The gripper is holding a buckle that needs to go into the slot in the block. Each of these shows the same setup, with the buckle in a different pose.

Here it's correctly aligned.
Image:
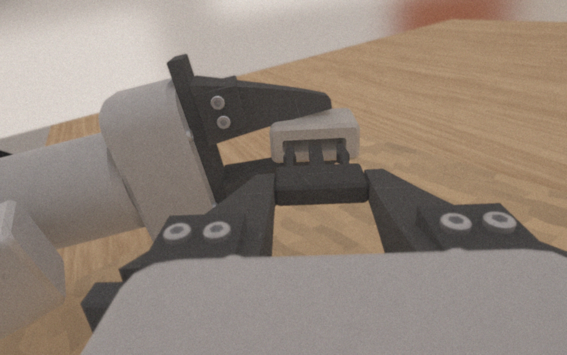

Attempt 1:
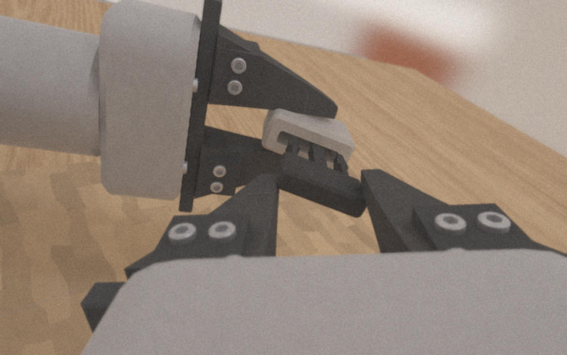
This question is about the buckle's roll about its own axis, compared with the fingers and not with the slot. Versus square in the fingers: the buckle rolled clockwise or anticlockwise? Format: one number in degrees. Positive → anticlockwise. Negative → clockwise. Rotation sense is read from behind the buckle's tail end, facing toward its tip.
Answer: -26
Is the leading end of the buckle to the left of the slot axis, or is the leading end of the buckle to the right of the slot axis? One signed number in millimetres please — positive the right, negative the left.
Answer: 2.9
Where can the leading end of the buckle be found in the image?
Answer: x=315, y=149
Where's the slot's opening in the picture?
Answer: x=307, y=147
